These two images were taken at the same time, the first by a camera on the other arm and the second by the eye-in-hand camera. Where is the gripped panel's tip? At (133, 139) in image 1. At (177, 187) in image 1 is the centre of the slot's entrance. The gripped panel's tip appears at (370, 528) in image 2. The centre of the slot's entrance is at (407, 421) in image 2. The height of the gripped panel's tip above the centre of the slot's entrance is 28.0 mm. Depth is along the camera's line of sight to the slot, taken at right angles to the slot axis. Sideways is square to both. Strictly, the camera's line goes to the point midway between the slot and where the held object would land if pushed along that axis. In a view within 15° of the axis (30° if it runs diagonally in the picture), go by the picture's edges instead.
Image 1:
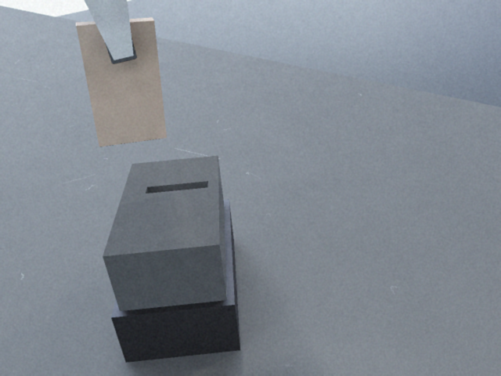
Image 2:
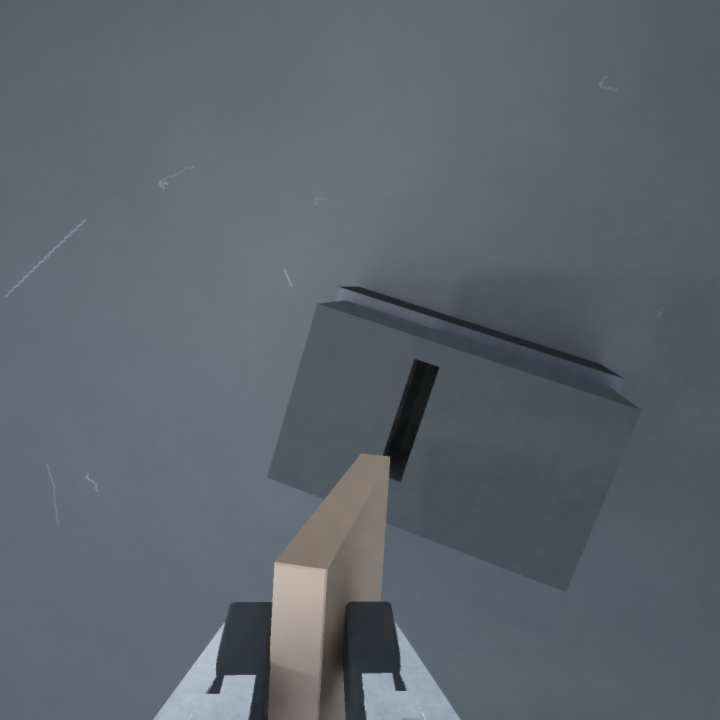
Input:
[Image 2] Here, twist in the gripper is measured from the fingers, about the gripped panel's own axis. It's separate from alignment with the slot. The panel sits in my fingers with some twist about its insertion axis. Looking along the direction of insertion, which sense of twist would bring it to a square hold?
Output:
Counterclockwise

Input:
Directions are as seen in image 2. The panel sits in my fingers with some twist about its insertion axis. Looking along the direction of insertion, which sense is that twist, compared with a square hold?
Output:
Clockwise

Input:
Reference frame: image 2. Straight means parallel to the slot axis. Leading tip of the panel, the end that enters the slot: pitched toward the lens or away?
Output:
Away

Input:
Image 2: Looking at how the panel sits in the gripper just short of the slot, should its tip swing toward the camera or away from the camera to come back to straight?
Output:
Its tip should swing 4.0° toward the camera.

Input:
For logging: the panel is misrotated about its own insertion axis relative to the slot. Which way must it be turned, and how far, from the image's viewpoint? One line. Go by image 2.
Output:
clockwise 14.4 degrees

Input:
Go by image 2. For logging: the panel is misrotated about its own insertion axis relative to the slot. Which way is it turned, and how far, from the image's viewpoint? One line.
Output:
counterclockwise 14.4 degrees

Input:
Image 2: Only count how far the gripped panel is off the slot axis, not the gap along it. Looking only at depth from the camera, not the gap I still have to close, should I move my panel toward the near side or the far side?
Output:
Toward the near side.

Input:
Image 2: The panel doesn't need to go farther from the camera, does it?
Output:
No, it doesn't.
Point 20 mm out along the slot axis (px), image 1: (170, 151)
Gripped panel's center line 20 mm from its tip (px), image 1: (126, 98)
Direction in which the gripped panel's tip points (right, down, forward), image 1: [0.00, 0.86, 0.52]
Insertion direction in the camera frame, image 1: [0.07, 0.85, 0.52]
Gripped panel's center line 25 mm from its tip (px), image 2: (345, 585)
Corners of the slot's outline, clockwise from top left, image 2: (414, 358), (439, 366), (400, 482), (376, 473)
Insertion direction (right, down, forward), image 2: [0.20, -0.13, 0.97]
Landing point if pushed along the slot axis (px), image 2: (391, 481)
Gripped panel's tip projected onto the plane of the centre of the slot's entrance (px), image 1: (144, 191)
